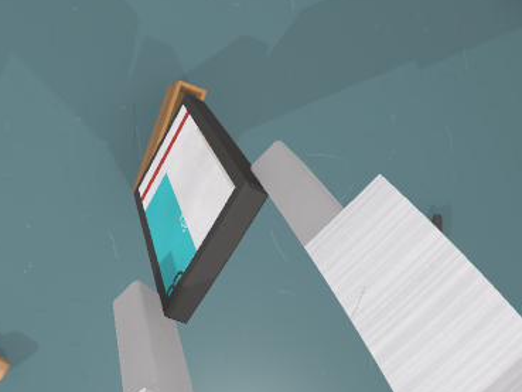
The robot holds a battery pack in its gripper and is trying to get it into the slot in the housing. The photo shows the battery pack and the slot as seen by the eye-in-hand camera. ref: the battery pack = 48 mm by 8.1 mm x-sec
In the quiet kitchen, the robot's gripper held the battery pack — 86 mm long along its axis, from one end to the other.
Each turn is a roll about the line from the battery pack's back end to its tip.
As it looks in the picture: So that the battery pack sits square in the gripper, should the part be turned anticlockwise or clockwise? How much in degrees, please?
16.0° clockwise

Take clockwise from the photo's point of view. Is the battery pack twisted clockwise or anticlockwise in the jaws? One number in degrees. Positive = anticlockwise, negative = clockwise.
16.0

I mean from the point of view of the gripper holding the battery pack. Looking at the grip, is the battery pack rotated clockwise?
No

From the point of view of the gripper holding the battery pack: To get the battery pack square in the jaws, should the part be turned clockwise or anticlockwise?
Clockwise
